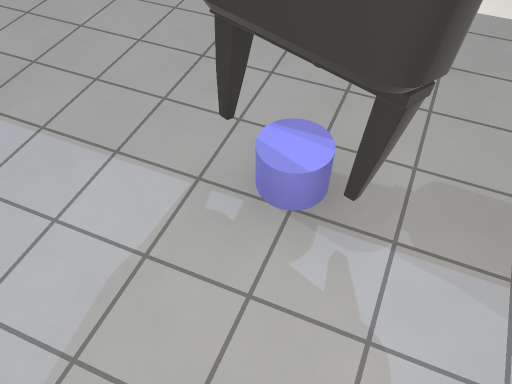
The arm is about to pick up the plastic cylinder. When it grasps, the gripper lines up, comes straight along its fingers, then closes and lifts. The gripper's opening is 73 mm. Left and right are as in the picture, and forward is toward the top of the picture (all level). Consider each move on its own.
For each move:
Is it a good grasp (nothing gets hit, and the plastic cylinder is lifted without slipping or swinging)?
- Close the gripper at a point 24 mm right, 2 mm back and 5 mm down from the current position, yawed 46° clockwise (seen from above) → No.
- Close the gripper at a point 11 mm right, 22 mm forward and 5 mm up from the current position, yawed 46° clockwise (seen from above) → No.
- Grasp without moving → Yes.
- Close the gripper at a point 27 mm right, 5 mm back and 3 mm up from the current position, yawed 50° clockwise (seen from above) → No.
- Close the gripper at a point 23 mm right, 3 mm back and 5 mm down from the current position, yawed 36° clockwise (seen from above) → No.
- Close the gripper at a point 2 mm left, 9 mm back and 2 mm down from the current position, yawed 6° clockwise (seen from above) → Yes.
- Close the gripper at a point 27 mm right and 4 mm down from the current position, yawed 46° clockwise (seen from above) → No.
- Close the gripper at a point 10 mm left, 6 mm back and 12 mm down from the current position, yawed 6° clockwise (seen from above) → Yes.
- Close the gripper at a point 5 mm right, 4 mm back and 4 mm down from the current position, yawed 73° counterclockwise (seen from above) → Yes.
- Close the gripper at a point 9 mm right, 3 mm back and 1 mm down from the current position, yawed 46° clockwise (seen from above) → Yes.
